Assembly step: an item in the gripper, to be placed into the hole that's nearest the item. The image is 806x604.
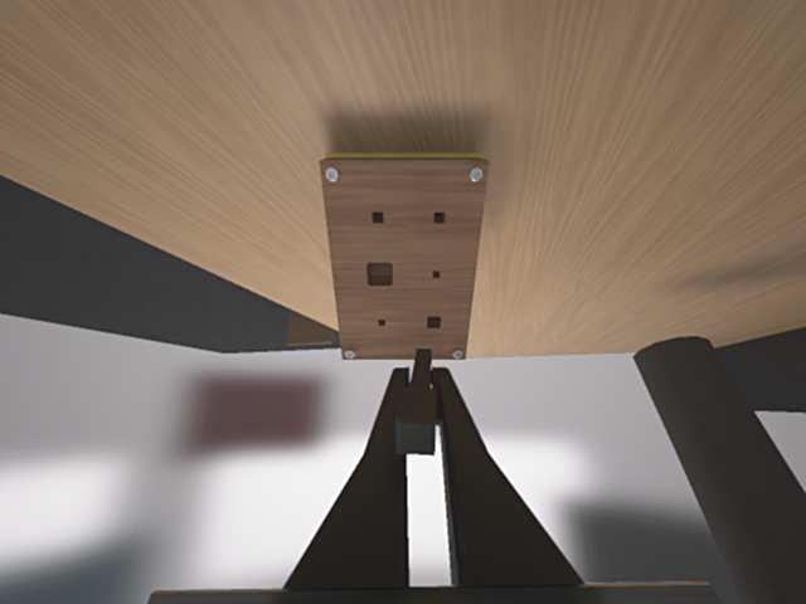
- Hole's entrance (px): (433, 322)
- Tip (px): (424, 356)
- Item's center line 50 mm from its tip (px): (418, 405)
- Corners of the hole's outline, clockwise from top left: (427, 316), (441, 316), (440, 328), (426, 328)
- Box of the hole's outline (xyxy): [426, 316, 441, 328]
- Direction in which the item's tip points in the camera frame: [0.10, -0.14, 0.99]
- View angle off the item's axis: 17.8 deg
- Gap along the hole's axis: 36.8 mm
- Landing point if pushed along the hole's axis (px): (420, 315)
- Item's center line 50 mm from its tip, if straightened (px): (433, 452)
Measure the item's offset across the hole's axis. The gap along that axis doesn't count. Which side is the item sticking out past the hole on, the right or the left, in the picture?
left
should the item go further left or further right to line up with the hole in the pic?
further right
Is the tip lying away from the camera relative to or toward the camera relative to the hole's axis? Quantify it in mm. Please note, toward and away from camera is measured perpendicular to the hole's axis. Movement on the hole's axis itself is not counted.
Toward, 6.1 mm
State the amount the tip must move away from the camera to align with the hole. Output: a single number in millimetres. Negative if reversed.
6.1
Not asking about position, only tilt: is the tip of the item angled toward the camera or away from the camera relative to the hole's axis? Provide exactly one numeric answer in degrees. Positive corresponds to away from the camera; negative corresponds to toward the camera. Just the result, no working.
21.1
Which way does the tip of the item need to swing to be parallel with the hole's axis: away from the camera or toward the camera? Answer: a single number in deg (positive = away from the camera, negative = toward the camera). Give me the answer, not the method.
-21.1
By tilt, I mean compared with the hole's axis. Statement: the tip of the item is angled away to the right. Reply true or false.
true
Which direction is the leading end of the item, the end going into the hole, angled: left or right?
right
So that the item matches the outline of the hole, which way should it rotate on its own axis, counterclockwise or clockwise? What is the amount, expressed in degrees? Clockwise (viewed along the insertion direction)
Hard to tell from this view: probably between 11.0 deg clockwise and 17.0 deg counterclockwise. A closer look or another angle would help.
